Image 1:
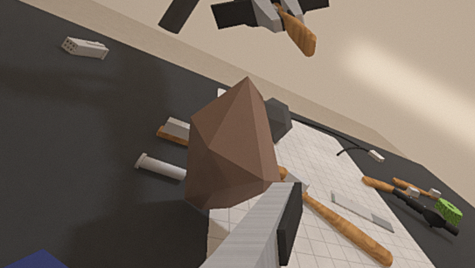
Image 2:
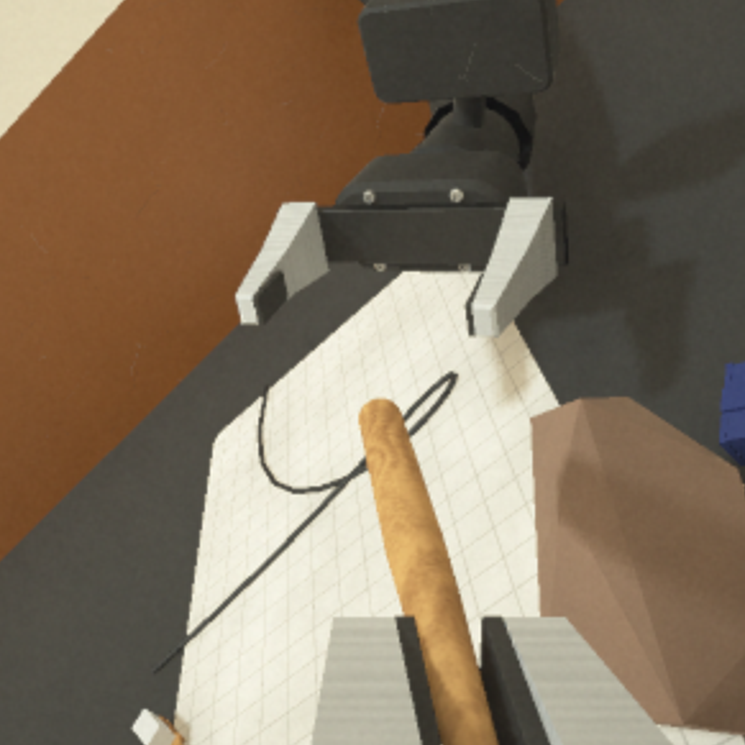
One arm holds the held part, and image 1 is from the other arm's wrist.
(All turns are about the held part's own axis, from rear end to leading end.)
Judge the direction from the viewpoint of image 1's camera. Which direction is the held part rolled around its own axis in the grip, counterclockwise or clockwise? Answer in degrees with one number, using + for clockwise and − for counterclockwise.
17
